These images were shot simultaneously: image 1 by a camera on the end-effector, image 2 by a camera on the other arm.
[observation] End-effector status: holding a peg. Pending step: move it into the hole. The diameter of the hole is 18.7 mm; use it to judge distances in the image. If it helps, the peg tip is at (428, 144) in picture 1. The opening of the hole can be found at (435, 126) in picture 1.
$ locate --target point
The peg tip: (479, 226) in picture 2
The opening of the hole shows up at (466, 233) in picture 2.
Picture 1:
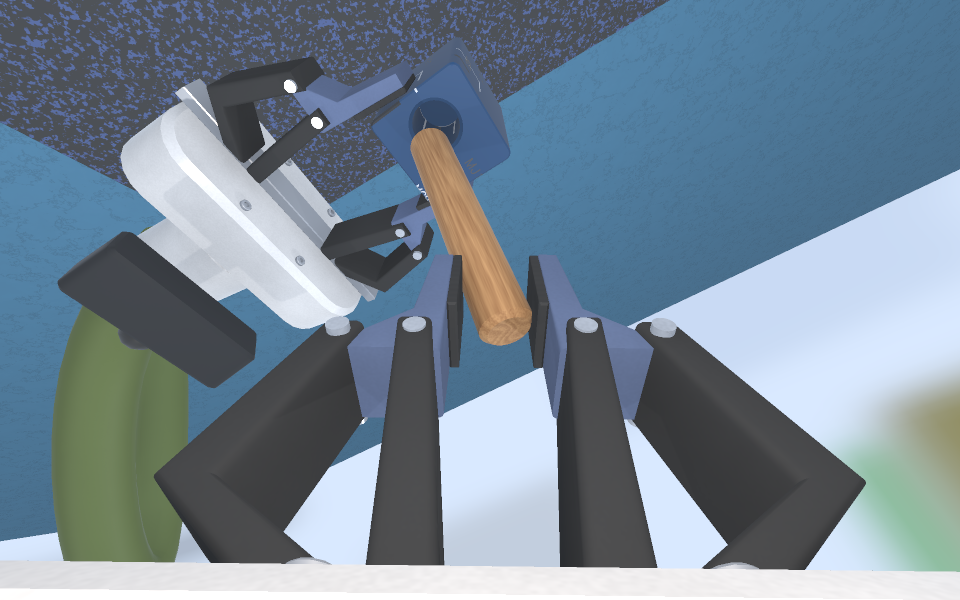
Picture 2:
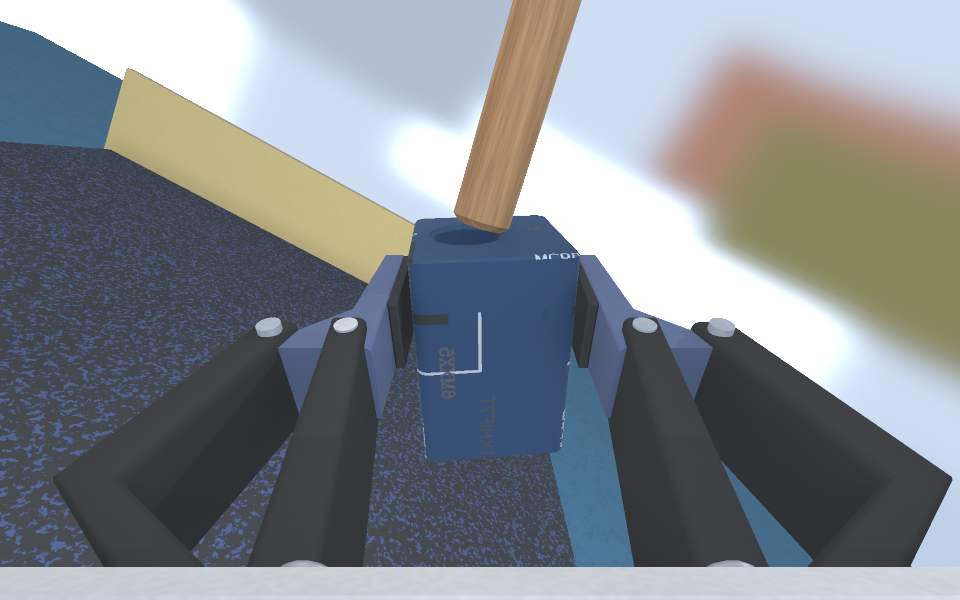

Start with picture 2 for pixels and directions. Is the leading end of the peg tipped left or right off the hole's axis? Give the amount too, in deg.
18° left
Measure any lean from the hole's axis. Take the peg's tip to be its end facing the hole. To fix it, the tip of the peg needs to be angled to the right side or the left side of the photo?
It needs to be angled to the right side.
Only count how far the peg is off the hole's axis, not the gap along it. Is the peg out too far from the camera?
No
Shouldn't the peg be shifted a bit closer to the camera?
No
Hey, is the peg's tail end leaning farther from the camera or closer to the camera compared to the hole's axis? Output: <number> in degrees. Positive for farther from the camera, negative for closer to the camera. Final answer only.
+9
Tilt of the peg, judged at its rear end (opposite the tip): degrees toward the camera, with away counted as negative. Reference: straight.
-9°
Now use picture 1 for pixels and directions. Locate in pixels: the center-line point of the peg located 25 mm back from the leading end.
(444, 180)
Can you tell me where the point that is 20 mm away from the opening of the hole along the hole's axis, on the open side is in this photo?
(432, 144)
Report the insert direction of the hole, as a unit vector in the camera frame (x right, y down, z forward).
[-0.02, -0.63, 0.77]
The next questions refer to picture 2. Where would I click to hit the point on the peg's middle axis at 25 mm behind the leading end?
(508, 129)
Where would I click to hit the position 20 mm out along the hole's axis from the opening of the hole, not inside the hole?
(464, 158)
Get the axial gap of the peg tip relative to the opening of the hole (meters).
0.003
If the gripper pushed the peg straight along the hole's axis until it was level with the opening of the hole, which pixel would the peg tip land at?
(479, 238)
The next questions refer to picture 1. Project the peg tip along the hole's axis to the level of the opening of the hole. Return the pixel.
(429, 141)
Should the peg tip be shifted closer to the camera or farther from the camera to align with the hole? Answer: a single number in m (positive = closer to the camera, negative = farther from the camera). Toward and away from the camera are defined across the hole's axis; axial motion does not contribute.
+0.006
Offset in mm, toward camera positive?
-6 mm
